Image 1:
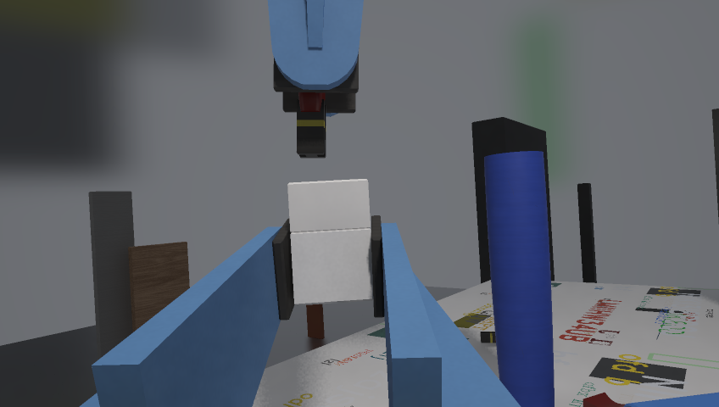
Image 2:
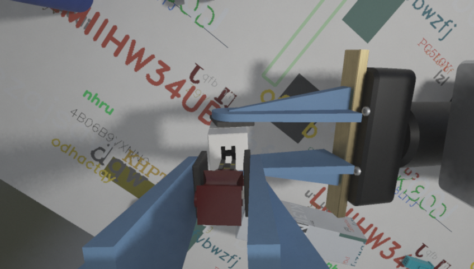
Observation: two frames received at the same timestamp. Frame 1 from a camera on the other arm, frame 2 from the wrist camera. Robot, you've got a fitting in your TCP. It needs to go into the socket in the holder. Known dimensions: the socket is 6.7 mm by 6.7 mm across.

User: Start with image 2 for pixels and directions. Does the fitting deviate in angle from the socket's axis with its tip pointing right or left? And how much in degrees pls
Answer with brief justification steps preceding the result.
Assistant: Tip at (228, 166)
30 mm back along its center line: (222, 193)
If it were straight, that would be at (228, 198)
The difference has a component of 6.1 px left
At about 2.9 px/mm, that's 6.1 / 2.9 = 2.1 mm
Its back end leans asin(2.1 / 30) = 4° that way, so its tip points right
Answer: right, 4 deg
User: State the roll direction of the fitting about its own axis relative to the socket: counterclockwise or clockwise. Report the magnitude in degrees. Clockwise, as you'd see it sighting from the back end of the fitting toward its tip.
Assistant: clockwise, 3 deg
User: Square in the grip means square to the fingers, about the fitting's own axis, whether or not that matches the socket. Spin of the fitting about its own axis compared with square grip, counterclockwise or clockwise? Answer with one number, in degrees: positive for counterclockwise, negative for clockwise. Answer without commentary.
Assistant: -3
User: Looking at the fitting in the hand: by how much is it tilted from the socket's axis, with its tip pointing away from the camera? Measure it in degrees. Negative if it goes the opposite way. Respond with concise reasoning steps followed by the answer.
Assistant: If it were straight, the fitting would be seen about 22° from end-on
It's seen about 19° from end-on
Its back end leans 22 - 19 = 3° closer to the camera, so its tip points farther from the camera
Answer: 3
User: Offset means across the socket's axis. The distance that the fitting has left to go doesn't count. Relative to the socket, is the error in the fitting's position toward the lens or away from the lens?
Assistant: Away from the lens
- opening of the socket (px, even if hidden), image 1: (328, 182)
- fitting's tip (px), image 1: (311, 155)
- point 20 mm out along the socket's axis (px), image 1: (324, 100)
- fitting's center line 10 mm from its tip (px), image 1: (311, 115)
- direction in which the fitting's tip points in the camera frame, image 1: [0.00, 1.00, -0.06]
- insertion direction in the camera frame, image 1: [0.06, 1.00, 0.01]
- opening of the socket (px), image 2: (228, 153)
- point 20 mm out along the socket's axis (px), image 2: (228, 169)
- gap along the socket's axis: 6.8 mm
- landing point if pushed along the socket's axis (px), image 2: (228, 160)
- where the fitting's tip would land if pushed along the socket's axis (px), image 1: (313, 183)
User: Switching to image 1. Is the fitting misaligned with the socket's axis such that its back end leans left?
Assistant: no
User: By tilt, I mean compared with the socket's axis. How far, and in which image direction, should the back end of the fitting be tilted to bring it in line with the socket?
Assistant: 4° to the left
